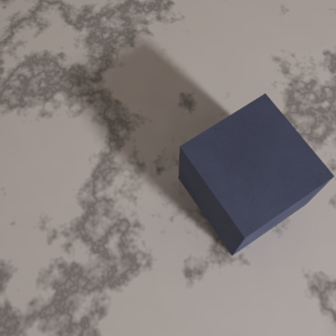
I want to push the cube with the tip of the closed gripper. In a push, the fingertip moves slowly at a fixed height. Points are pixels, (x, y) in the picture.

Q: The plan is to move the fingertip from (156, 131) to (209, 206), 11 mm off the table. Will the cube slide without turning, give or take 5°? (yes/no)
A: no
